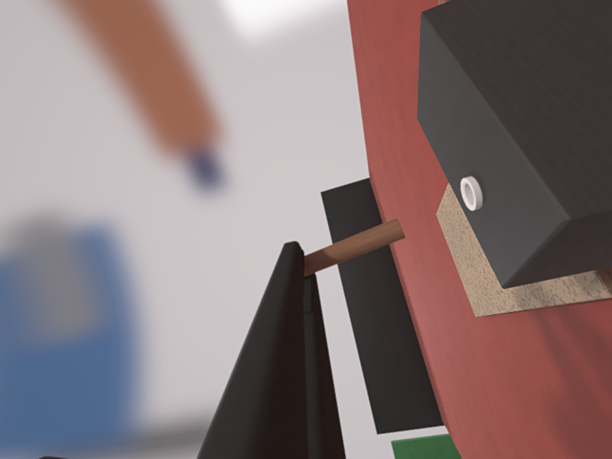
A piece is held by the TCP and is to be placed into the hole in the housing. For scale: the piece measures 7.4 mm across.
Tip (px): [401, 227]
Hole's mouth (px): [468, 194]
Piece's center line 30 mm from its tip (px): [323, 258]
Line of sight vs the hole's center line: 71°
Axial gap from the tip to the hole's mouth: 25 mm
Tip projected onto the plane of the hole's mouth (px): [478, 207]
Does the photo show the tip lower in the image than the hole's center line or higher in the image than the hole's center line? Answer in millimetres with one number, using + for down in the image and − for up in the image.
+5
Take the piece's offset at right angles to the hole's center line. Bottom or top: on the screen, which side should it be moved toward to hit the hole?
top
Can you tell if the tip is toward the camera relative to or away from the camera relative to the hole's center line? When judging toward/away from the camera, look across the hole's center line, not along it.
Toward
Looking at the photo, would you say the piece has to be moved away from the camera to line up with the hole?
Yes
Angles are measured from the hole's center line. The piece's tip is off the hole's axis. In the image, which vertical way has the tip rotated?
Up
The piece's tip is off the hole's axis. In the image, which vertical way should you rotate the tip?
Down
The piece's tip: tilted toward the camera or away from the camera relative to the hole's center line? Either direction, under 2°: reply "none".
Toward
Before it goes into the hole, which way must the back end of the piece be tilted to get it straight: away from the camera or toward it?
The back end must be tilted 7° toward the camera.
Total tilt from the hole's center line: 11°
